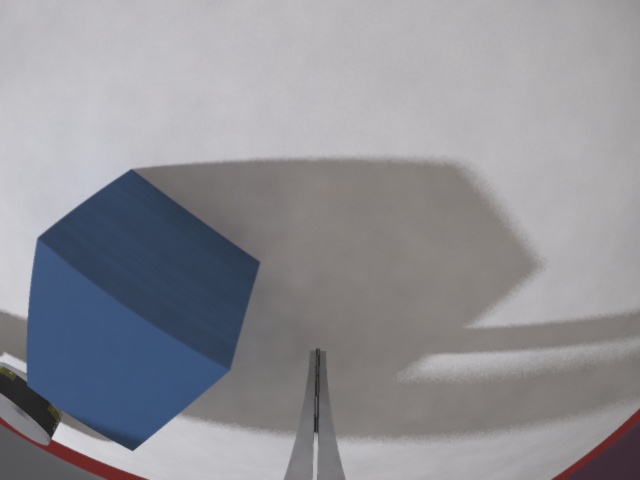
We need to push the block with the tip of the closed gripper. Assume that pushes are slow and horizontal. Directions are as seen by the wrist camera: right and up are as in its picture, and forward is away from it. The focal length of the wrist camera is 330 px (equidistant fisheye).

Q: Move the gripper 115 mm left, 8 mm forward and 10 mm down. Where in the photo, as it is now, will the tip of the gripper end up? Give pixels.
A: (101, 355)

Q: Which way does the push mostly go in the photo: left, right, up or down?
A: left

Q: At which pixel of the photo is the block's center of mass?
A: (121, 335)

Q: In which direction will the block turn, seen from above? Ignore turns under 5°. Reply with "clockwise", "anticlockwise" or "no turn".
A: clockwise
